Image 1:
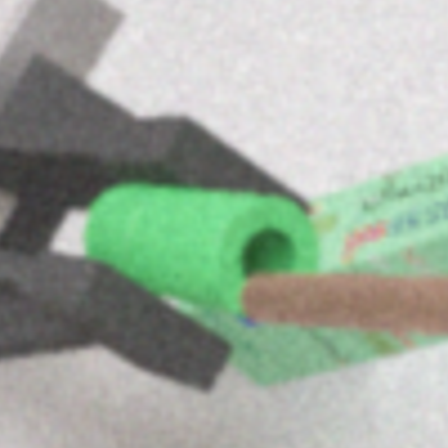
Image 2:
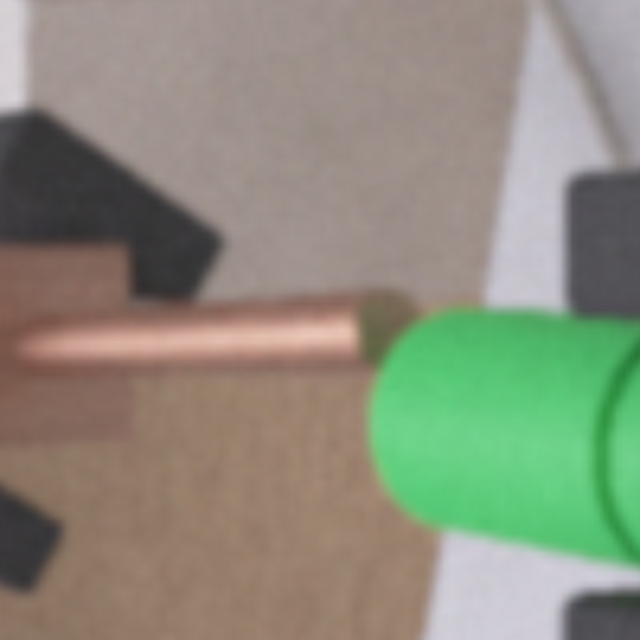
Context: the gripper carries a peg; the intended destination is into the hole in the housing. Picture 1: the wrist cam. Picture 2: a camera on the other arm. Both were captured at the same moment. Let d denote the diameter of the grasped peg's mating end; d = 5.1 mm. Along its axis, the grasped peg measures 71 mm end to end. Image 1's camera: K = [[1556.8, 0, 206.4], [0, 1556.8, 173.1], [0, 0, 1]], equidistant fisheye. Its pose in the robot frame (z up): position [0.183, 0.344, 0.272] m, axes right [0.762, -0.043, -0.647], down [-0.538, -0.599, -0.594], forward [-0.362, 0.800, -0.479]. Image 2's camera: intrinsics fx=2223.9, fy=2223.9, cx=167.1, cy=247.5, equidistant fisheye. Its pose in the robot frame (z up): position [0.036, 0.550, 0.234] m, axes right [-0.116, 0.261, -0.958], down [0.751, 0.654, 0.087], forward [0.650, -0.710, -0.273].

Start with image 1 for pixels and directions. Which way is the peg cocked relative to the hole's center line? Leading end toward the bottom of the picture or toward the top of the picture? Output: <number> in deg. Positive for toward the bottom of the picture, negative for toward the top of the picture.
4
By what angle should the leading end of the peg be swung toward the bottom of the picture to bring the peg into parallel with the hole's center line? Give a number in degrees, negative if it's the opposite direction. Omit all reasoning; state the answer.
-4
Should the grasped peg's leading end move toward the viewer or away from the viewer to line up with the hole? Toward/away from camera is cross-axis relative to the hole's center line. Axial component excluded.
Away
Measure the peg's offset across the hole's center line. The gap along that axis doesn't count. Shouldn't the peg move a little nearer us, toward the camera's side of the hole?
No
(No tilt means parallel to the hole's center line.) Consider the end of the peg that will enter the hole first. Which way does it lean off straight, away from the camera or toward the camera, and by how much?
Away from the camera, 2°
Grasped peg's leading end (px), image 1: (262, 298)
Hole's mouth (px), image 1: (269, 259)
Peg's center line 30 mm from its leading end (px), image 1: (422, 304)
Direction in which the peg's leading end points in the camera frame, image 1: [-0.42, 0.05, 0.91]
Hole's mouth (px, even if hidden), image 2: (466, 419)
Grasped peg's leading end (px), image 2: (389, 330)
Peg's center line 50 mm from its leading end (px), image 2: (51, 345)
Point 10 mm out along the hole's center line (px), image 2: (382, 408)
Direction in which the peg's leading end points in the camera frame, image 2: [0.45, -0.06, -0.89]
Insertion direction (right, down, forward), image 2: [0.40, 0.00, -0.92]
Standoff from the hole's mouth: 6.2 mm
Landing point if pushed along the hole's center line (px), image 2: (442, 333)
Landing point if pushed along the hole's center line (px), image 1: (234, 292)
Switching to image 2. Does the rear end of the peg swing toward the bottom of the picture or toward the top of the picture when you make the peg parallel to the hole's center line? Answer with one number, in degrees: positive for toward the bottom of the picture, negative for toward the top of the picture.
-4
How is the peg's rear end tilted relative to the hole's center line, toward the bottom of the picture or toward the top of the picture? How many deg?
Down, 4°
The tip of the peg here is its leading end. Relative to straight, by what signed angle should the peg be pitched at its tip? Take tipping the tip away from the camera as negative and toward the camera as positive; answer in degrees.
+3°
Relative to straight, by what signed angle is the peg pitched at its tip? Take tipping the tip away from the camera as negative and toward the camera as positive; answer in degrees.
-3°
